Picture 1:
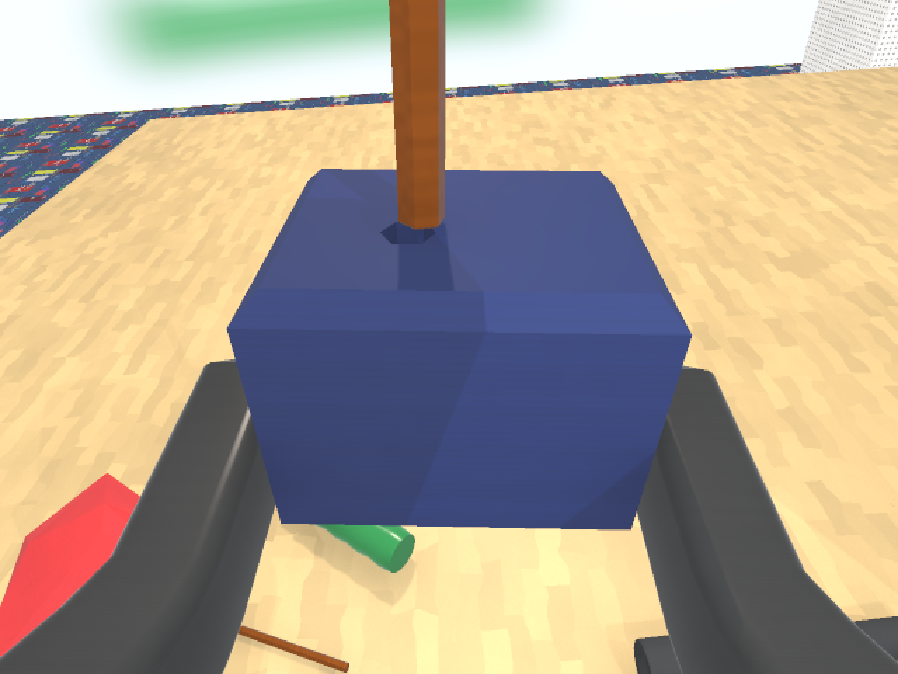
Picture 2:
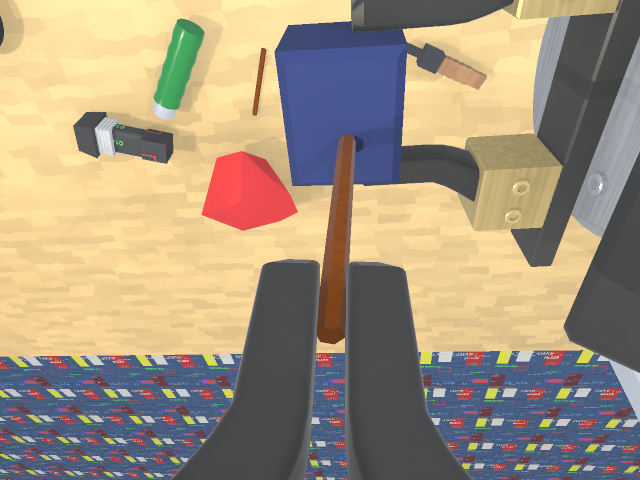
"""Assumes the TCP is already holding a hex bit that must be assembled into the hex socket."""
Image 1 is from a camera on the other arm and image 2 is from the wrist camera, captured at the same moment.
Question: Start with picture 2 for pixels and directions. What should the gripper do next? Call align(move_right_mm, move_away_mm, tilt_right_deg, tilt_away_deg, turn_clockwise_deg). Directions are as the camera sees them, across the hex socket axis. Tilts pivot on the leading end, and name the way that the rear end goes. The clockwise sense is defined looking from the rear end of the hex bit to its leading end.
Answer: align(1.4, 0.8, 1, 0, 17)
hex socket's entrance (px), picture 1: (408, 232)
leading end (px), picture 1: (422, 221)
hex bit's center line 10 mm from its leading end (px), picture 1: (419, 70)
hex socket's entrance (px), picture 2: (354, 144)
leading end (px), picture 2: (347, 141)
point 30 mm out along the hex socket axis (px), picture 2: (353, 245)
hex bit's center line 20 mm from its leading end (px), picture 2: (341, 199)
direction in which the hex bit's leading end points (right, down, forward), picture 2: [0.09, -0.64, 0.77]
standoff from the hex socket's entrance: 0.2 mm
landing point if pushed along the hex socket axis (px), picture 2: (347, 140)
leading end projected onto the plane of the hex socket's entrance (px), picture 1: (422, 223)
